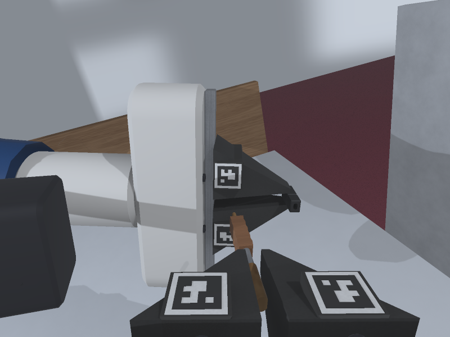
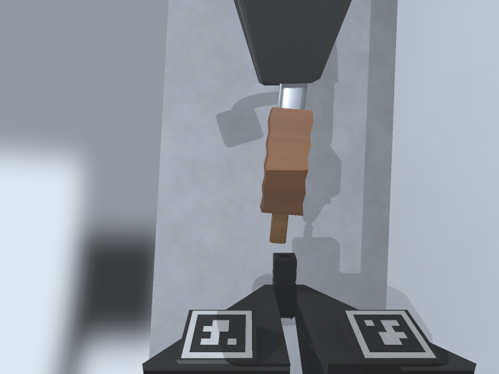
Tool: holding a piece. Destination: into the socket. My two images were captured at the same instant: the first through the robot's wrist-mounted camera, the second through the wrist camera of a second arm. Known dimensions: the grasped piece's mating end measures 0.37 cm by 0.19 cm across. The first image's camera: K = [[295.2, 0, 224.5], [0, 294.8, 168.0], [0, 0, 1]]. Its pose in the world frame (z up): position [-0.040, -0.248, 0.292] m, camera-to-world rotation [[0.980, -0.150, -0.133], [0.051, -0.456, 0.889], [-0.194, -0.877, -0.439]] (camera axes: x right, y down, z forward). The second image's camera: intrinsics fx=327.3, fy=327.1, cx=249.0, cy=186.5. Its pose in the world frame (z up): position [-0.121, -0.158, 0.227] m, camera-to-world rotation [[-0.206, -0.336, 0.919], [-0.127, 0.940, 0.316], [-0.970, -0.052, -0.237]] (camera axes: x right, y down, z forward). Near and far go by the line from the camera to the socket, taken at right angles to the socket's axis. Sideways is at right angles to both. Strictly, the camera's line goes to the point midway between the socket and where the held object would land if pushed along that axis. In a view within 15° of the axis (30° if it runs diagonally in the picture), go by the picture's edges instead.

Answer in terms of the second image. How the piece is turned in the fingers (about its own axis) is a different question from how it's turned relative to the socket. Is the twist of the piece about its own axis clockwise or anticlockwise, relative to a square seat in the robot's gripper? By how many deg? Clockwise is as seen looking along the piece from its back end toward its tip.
Can't tell exactly from this view: somewhere between 21 degrees clockwise and 7 degrees anticlockwise. A closer look or another angle would help.
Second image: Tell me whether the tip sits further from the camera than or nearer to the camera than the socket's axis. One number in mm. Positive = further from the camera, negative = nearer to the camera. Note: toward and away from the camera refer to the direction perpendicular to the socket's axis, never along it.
-38.9
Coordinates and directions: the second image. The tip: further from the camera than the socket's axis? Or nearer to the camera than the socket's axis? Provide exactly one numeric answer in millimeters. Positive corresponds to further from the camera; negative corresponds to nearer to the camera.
-38.9
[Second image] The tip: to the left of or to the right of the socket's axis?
Left
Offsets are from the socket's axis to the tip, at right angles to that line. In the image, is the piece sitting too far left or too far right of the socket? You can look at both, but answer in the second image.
Left
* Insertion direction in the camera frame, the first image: [-0.04, -0.34, 0.94]
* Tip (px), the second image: [277, 242]
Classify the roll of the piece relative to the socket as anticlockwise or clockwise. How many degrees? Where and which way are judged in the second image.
Hard to tell from this view: probably between 23 degrees clockwise and 6 degrees anticlockwise. I'd look again from closer, or from another side.
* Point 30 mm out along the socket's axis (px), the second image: [287, 172]
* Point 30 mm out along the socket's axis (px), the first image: [311, 234]
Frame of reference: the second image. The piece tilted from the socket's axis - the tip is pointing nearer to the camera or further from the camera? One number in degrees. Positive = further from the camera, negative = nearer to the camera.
-7
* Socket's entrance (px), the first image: [295, 206]
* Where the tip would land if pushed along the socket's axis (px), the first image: [231, 197]
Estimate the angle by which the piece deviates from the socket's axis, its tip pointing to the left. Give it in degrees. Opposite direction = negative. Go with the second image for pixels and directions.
4
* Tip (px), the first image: [233, 215]
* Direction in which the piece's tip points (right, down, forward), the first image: [-0.15, -0.42, 0.90]
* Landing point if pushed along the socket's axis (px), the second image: [275, 326]
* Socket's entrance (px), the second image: [284, 255]
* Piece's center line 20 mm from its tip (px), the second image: [286, 153]
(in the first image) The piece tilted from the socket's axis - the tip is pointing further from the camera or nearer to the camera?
Nearer
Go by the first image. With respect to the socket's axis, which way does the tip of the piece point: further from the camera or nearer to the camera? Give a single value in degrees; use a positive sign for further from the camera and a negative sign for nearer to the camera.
-7
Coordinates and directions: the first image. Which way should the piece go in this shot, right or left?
It should go right.
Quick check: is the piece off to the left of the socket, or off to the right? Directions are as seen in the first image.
It's off to the left.
